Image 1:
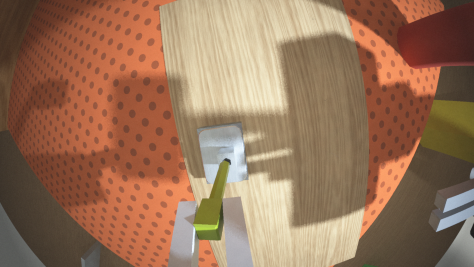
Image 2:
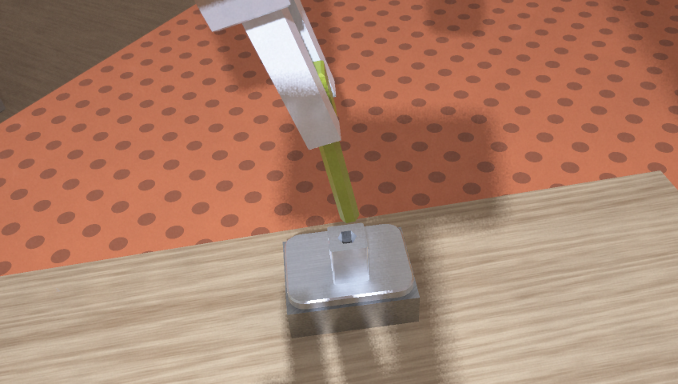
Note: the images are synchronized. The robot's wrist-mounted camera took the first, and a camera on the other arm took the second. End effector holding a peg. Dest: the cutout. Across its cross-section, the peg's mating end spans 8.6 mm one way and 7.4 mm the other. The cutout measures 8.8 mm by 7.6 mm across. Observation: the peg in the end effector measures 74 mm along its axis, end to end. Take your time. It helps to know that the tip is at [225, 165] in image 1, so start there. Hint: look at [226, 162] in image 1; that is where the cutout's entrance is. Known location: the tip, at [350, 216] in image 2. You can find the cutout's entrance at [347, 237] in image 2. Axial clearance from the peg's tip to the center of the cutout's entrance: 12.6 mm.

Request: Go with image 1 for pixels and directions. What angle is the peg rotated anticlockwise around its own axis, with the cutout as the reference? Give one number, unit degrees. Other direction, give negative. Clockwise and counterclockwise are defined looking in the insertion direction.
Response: -3

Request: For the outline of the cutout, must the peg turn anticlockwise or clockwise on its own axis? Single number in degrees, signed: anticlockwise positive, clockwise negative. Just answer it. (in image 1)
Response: 3

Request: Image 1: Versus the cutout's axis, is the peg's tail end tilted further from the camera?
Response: yes

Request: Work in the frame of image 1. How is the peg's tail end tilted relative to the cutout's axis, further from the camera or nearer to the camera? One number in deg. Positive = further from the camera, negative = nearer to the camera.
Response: 10

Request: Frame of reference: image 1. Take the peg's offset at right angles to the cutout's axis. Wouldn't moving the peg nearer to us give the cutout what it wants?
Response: No

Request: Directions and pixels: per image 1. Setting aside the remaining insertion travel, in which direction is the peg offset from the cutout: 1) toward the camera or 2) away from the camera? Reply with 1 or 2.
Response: 1
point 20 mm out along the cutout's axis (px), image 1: [224, 170]
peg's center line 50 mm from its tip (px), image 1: [214, 204]
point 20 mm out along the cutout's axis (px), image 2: [344, 205]
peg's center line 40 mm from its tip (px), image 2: [328, 144]
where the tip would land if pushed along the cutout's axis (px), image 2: [351, 236]
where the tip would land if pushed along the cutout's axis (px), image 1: [226, 160]

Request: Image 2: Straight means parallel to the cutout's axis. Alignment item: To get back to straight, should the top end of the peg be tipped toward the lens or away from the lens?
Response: The top end should be tipped 3° toward the lens.

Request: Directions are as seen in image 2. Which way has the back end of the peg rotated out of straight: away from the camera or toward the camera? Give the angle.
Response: Away from the camera, 3°
